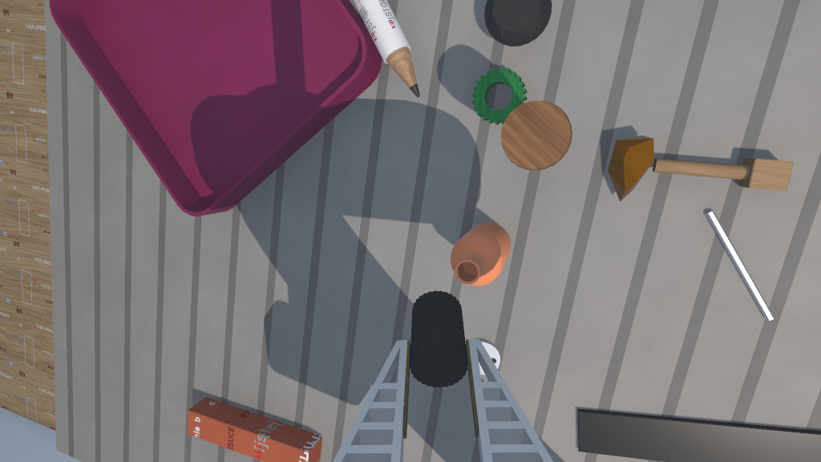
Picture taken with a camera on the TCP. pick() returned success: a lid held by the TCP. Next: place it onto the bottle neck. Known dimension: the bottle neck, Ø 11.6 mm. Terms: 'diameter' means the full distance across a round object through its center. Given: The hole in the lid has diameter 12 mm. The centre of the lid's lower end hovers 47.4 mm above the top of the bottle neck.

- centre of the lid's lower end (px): (437, 310)
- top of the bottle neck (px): (467, 272)
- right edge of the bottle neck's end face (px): (480, 273)
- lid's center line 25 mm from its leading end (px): (438, 360)
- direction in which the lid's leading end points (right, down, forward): [0.03, -0.47, 0.88]
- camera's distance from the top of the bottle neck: 21.2 cm
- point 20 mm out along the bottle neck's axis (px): (458, 283)
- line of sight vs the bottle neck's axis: 18°
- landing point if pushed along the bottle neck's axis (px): (462, 277)
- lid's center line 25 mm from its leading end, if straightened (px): (417, 337)
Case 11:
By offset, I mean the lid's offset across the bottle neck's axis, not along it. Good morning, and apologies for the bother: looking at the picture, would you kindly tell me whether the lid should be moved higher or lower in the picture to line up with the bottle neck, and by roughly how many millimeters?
Higher, by 2.7 mm
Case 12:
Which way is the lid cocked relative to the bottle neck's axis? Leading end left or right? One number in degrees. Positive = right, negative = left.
-15
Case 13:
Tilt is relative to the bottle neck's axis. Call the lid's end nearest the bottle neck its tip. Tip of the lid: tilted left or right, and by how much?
Left by 15°
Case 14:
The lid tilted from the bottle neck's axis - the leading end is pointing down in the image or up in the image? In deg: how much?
up, 18°
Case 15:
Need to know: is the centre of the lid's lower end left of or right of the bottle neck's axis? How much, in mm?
left, 2.3 mm
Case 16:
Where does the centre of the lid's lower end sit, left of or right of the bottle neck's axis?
left
